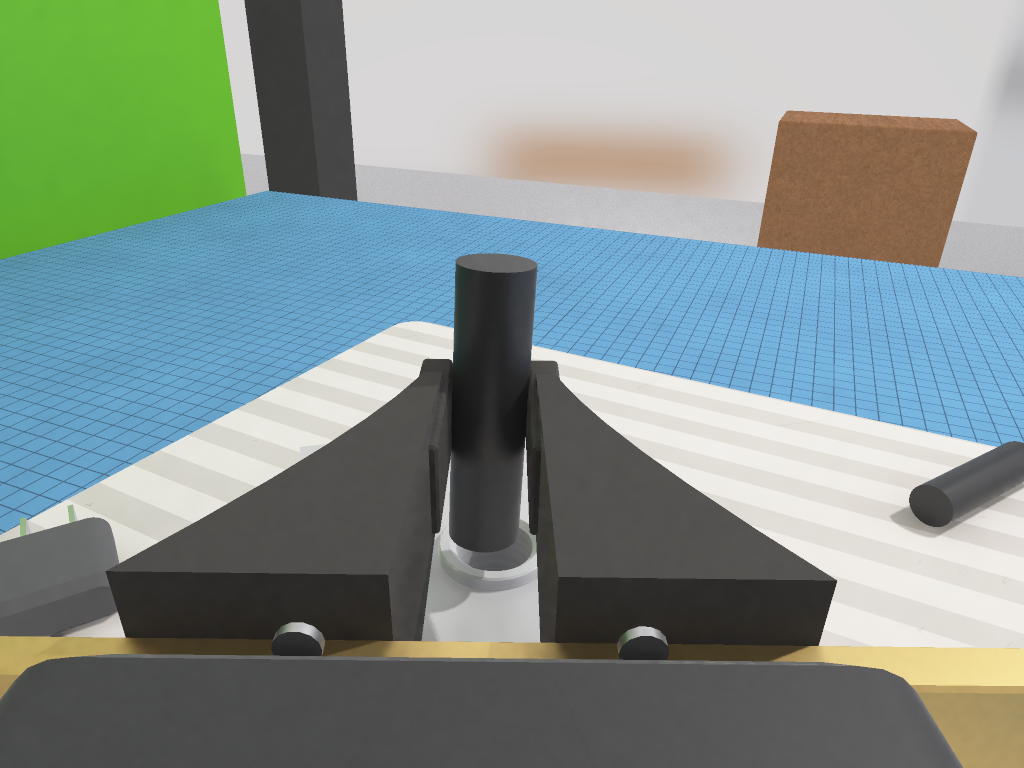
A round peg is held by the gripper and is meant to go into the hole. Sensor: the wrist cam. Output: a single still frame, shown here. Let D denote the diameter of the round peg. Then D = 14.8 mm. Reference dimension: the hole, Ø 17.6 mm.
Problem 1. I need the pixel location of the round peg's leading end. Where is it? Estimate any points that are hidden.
(483, 531)
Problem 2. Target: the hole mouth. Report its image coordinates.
(494, 540)
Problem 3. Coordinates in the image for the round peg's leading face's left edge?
(448, 530)
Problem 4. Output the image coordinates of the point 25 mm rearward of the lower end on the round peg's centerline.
(488, 425)
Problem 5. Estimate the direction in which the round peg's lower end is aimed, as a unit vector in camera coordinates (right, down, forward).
[-0.06, 0.92, 0.39]
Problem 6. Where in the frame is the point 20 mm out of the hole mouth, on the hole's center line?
(495, 466)
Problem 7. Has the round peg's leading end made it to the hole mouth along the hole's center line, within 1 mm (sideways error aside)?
No
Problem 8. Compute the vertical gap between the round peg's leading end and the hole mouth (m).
0.0094
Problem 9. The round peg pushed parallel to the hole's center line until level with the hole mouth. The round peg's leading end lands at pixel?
(483, 565)
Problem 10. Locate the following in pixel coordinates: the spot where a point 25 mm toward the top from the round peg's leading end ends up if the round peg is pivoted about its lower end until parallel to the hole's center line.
(483, 428)
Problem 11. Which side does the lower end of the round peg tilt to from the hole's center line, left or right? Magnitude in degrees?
2° left
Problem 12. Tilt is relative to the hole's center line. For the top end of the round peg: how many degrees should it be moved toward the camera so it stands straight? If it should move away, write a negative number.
+3°
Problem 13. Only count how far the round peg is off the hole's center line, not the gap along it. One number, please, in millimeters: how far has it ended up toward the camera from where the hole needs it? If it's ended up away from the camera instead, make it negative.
+8.5 mm
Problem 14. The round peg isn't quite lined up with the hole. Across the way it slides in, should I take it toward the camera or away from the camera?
away
